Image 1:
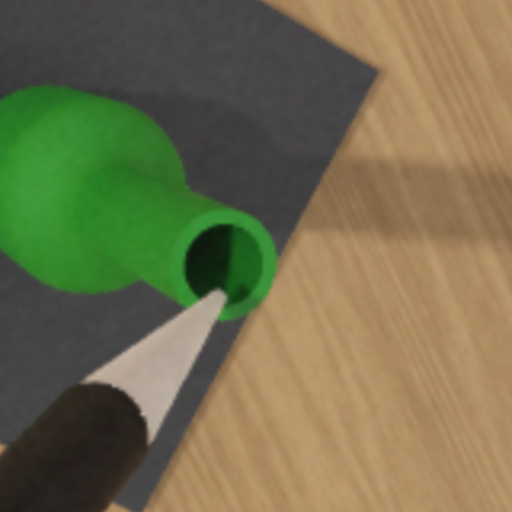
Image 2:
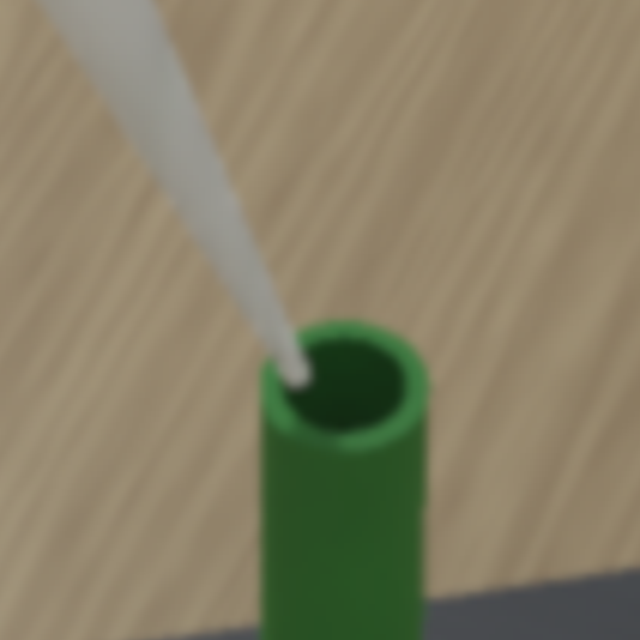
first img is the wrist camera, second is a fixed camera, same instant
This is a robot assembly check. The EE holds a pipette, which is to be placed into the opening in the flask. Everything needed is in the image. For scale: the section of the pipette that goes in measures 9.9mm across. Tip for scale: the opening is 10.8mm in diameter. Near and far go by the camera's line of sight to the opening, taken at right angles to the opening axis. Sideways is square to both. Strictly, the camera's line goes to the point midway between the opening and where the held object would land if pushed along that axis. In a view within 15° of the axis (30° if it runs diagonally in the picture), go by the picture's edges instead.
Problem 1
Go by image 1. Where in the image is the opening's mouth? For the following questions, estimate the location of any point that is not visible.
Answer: [223, 265]
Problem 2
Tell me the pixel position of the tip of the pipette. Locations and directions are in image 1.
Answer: [218, 297]
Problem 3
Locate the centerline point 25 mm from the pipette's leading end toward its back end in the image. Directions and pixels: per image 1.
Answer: [163, 359]
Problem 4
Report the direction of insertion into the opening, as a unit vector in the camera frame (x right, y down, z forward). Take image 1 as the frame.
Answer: [-0.18, -0.04, 0.98]
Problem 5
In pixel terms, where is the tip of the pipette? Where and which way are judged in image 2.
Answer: [299, 380]
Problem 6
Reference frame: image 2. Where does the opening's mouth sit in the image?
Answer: [344, 384]
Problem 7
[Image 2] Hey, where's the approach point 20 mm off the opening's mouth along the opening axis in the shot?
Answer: [345, 224]
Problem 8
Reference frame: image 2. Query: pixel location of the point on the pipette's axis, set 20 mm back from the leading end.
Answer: [194, 182]
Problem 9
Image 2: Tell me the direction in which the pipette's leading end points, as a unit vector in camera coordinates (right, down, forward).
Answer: [0.44, 0.85, 0.31]
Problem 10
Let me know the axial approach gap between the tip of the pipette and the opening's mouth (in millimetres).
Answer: 2.1
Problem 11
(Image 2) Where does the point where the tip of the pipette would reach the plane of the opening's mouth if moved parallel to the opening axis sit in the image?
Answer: [299, 396]
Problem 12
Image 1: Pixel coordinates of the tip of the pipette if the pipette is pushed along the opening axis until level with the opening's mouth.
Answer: [212, 294]
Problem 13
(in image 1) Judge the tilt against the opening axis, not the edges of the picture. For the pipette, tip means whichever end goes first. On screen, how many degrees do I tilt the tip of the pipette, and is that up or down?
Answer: 21°, down
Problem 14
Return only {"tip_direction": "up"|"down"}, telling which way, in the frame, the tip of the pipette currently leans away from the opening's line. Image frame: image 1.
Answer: {"tip_direction": "up"}
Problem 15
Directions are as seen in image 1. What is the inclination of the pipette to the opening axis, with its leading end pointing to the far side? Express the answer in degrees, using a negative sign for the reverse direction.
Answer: 29
